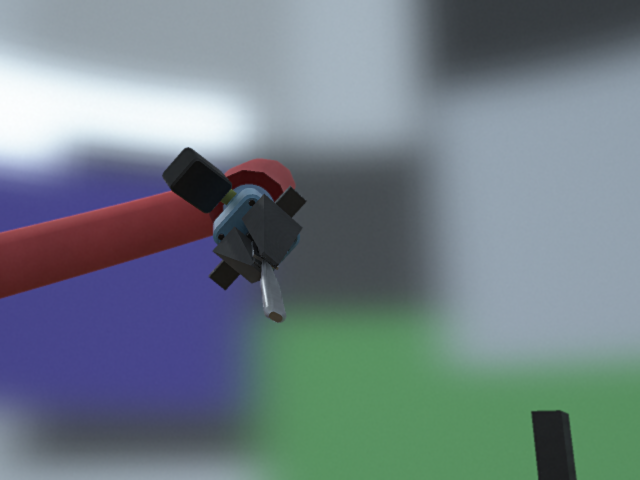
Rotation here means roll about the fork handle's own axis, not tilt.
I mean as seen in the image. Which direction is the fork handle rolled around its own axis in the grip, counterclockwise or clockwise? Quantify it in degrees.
Counterclockwise, 12°
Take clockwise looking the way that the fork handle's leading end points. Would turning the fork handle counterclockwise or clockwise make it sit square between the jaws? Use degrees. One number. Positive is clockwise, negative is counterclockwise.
-12
